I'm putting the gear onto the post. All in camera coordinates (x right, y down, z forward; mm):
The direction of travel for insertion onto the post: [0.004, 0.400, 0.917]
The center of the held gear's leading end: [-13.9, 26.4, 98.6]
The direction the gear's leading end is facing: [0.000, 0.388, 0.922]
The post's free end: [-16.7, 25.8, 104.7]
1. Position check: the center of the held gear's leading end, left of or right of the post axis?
right
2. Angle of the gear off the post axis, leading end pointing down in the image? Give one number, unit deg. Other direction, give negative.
-0.7
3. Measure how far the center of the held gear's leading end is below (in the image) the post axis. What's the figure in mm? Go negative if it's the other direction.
2.9
